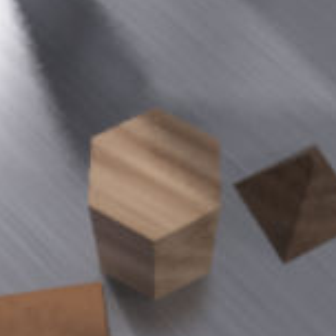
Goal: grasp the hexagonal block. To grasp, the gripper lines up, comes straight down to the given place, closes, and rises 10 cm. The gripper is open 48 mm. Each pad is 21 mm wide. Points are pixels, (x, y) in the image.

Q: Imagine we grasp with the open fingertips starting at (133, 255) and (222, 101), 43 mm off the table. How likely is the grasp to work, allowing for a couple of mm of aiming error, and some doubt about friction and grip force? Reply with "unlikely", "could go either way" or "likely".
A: could go either way
